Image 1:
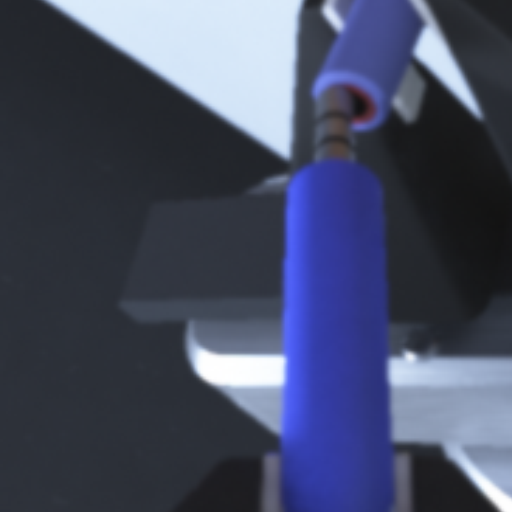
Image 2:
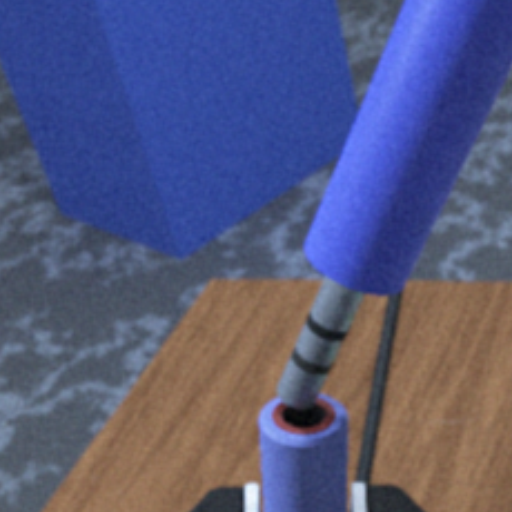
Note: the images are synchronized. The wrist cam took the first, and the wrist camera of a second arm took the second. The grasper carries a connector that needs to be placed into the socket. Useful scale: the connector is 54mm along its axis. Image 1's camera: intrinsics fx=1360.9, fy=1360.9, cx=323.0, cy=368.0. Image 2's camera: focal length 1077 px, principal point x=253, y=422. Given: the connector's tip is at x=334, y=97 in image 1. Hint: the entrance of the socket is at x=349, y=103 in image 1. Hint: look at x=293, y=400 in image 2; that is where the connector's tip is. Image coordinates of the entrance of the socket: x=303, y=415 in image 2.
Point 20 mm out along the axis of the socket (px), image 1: x=278, y=263
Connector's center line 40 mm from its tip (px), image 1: x=336, y=424
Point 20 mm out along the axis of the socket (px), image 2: x=300, y=197
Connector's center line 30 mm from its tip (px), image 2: x=442, y=70
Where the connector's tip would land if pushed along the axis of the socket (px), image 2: x=294, y=405
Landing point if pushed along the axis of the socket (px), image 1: x=336, y=93

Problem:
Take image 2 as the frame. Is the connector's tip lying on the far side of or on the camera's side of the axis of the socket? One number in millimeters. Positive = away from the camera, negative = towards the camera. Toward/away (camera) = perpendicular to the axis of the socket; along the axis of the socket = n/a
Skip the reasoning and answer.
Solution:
1

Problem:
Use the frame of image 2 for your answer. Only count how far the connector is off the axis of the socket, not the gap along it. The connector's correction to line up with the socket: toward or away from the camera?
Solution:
Toward

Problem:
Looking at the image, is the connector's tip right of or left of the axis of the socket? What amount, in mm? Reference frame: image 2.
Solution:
Left, 1 mm

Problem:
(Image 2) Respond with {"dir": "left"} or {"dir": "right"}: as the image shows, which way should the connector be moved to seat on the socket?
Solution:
{"dir": "right"}
